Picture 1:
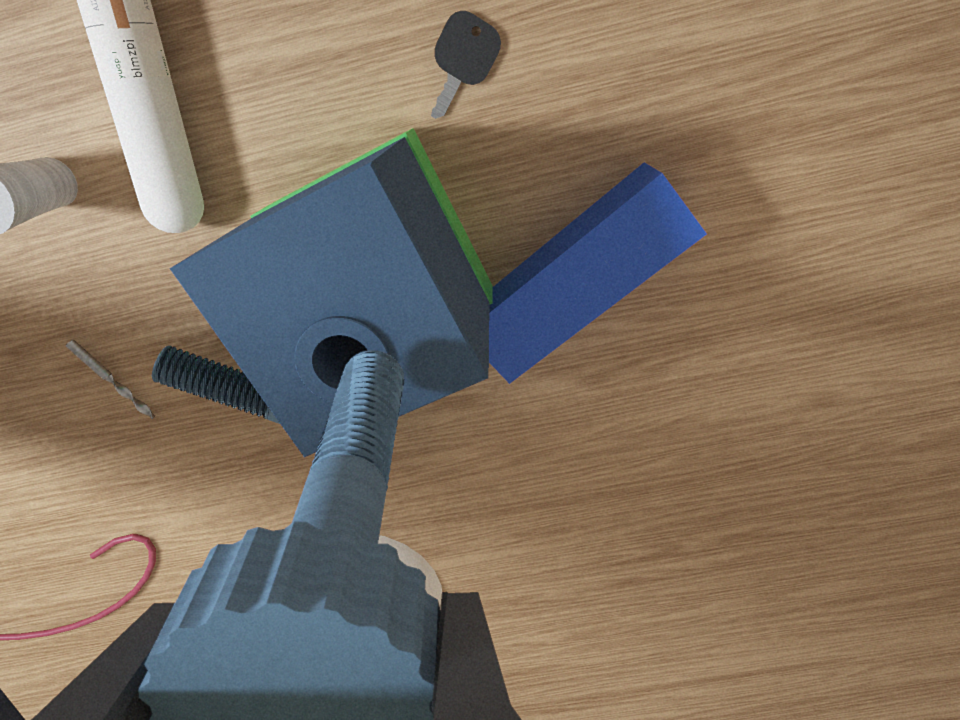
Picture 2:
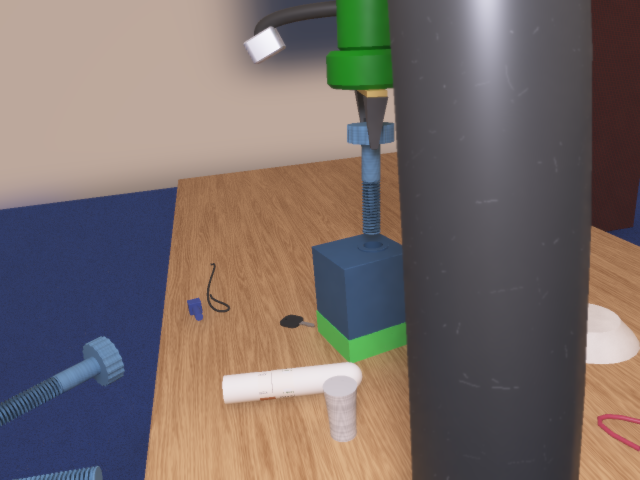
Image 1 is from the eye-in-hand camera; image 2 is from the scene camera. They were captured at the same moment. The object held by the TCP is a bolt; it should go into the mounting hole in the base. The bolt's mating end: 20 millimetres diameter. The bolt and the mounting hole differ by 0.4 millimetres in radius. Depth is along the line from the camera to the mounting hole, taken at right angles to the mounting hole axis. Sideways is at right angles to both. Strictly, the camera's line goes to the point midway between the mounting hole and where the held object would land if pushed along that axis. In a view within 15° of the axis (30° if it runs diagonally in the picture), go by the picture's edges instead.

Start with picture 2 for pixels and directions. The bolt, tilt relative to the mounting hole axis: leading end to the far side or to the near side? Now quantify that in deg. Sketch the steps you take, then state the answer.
If it were straight, the bolt would be seen about 70° from end-on
It's seen about 73° from end-on
Its back end leans 73 - 70 = 3° to the far side, so its leading end points to the near side
So: 3° to the near side
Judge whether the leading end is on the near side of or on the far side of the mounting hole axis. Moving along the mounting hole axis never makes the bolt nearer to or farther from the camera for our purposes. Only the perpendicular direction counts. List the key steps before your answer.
Picture 2: leading end at (371, 232), mounting hole at (372, 244)
Picture 1: leading end at (374, 375), mounting hole at (342, 363)
Let g be the gap along the axis, d the offset away from picture 2's camera, and s the offset to the right in picture 2
s ≈ -0.9 mm
In picture 2 it looks 13.7 mm out along the axis: 0.93 g + 0.36 d = 13.7
In picture 1 it looks 11.0 mm across the axis (right is positive): 0.9 d + 0.43 s = 11.0
Solving: g = 9.8 mm, d = 12.7 mm
So: Far side
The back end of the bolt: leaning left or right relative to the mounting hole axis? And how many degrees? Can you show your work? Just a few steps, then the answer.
Leading end at (371, 232)
50 mm back along its center line: (371, 186)
If it were straight, that would be at (369, 186)
The difference has a component of 1.8 px right
At about 0.97 px/mm, that's 1.8 / 0.97 = 1.9 mm
Its back end leans asin(1.9 / 50) = 2° that way, so its leading end points left
So: 2° right
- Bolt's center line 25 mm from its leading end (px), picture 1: (364, 417)
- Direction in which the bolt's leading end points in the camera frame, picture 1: [-0.03, -0.45, 0.89]
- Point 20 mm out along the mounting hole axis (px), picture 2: (372, 227)
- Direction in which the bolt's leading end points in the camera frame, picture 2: [0.04, 0.95, 0.30]
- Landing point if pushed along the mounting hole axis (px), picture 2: (371, 240)
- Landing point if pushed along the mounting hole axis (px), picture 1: (379, 363)
